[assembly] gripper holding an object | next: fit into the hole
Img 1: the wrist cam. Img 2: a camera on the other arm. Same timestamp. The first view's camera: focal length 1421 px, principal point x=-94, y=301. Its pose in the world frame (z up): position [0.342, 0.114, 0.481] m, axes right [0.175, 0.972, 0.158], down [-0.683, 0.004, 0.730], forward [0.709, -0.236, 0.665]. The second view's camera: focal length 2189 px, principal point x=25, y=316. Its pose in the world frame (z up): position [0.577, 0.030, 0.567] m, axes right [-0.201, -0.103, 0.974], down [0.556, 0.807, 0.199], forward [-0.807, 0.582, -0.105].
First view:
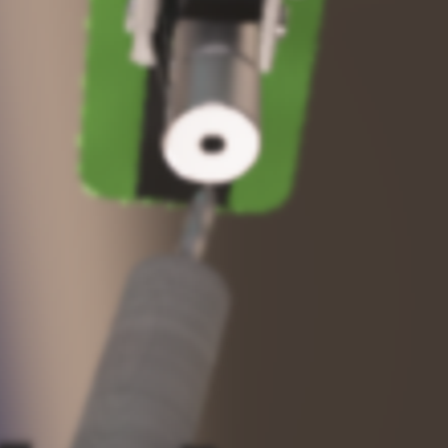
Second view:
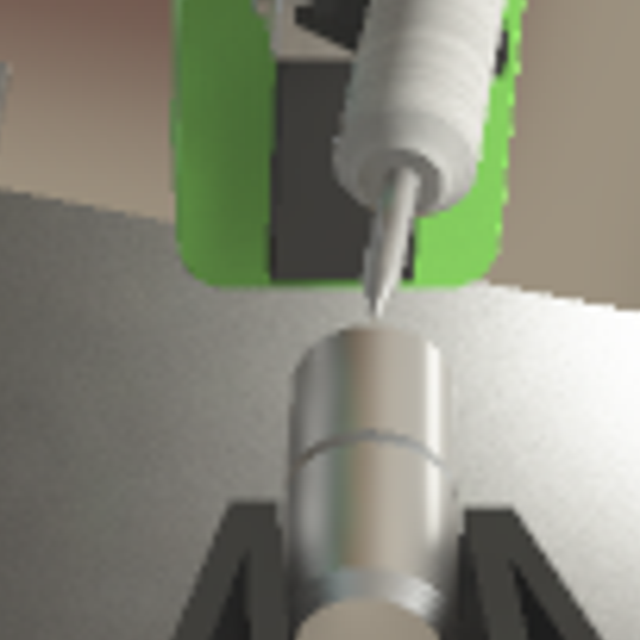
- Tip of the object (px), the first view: x=210, y=183
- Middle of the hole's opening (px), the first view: x=212, y=144
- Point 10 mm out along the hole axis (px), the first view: x=210, y=199
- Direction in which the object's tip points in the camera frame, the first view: [0.33, -0.70, 0.64]
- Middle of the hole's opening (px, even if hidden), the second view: x=372, y=386
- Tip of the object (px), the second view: x=372, y=319
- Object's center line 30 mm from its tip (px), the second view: x=427, y=48
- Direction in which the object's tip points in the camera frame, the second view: [-0.25, 0.68, -0.69]
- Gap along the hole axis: 7 mm
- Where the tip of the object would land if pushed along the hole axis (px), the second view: x=371, y=385
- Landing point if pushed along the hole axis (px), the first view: x=211, y=144
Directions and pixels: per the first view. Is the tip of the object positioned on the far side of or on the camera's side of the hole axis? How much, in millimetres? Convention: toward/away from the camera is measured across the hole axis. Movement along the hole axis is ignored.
0 mm
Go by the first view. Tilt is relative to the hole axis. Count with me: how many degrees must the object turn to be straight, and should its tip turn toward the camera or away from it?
6 degrees, away from the camera.
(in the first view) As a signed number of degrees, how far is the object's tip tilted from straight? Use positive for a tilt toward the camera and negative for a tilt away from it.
+6°
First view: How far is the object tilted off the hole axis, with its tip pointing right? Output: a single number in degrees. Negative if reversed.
9
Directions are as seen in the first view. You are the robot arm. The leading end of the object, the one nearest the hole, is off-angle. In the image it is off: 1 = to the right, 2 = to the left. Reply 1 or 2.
1
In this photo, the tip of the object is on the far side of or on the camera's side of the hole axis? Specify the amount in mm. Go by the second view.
0 mm
